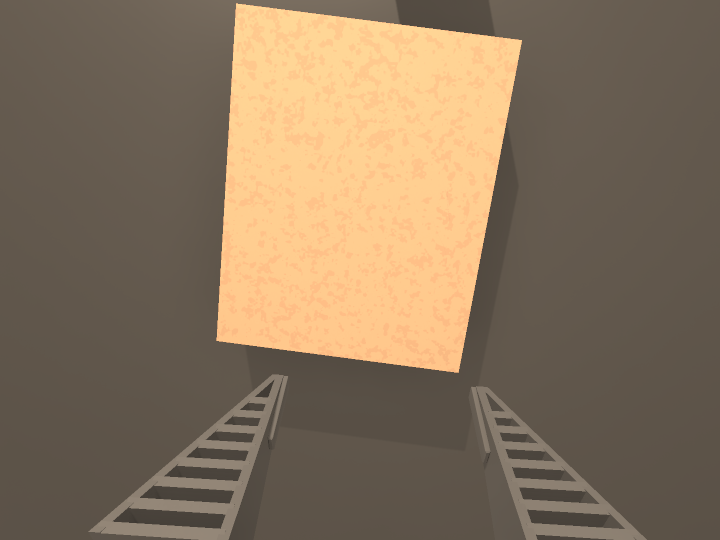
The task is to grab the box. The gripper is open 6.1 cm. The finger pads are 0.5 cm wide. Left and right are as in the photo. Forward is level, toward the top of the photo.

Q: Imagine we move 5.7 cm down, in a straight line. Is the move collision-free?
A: No

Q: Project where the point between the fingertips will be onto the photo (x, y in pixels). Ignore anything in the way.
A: (377, 327)

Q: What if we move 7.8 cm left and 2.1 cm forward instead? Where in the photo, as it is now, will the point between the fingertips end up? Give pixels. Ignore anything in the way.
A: (146, 324)

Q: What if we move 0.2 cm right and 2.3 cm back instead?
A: (382, 447)

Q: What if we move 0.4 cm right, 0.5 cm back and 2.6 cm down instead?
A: (389, 367)

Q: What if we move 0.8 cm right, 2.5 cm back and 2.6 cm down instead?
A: (397, 411)

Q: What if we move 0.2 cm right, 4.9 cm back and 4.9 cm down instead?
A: (380, 432)

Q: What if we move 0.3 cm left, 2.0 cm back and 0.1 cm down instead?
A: (368, 436)

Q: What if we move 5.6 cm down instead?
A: (377, 328)
